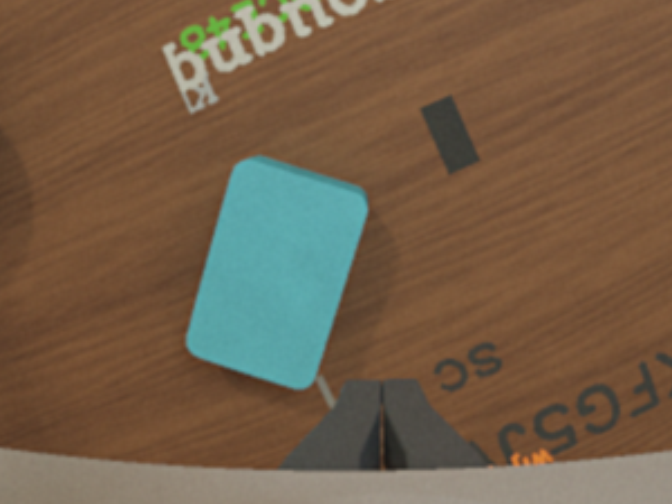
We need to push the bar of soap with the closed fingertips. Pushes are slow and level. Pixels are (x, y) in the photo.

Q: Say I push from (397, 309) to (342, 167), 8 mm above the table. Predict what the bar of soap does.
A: It slides, and turns counterclockwise by about 25° (seen from above).
